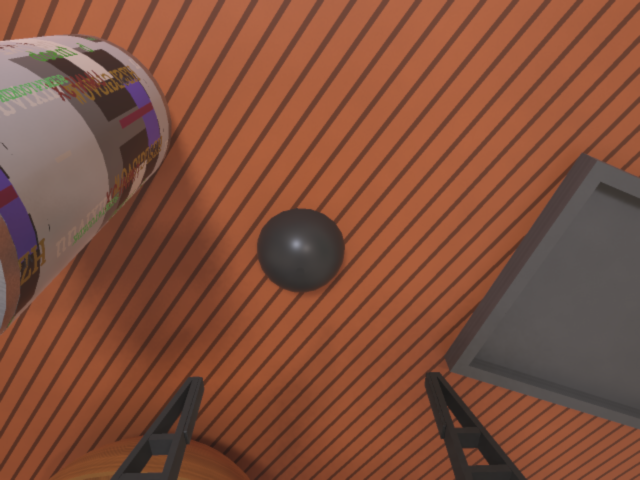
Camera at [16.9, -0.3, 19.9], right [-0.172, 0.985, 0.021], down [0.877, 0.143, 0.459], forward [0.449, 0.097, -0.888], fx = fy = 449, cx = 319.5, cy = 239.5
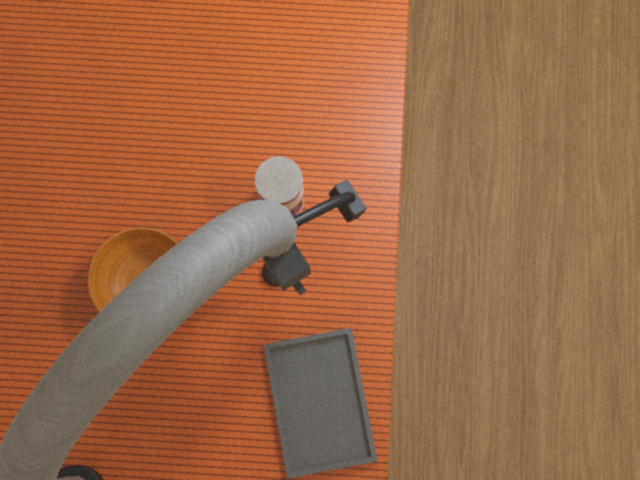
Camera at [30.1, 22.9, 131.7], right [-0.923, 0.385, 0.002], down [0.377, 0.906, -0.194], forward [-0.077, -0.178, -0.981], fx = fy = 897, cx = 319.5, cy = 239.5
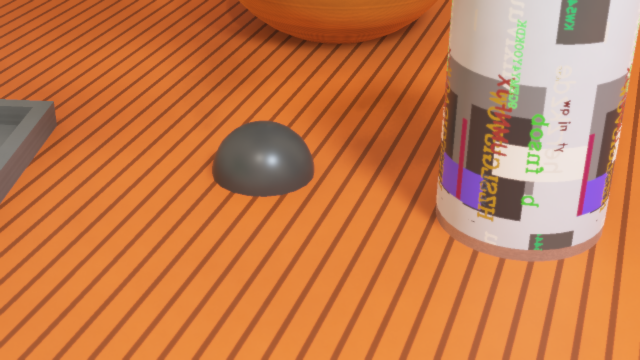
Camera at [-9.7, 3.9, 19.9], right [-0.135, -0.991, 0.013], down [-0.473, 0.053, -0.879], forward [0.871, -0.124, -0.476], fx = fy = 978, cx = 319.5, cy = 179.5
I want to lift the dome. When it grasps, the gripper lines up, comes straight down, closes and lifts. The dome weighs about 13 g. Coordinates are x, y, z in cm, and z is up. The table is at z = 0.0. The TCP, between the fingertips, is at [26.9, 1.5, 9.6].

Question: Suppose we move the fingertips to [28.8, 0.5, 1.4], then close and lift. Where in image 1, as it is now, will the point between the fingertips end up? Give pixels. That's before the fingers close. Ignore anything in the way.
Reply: [286, 281]

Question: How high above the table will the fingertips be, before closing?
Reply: 1.4 cm

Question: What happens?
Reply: It slips out of the fingers as they lift.

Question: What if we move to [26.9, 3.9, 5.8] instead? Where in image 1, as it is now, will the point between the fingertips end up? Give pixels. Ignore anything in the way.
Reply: [373, 314]

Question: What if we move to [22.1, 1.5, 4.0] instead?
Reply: [334, 172]

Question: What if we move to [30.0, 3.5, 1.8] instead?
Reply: [342, 314]

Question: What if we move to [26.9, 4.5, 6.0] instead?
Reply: [389, 319]

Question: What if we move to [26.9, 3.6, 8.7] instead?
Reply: [376, 366]

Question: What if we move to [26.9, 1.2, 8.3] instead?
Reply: [304, 350]

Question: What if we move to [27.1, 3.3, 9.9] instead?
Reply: [372, 397]

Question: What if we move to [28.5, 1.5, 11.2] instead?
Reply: [306, 459]
